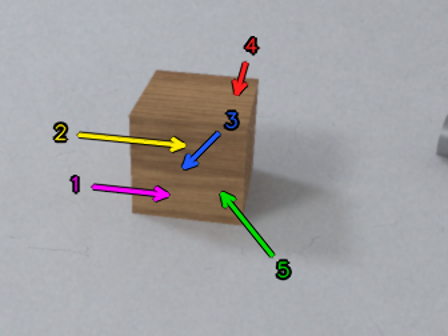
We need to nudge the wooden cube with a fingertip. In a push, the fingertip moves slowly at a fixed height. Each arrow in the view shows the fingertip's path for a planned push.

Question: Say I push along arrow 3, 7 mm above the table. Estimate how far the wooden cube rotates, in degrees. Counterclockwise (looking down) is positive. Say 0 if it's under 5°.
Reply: 10
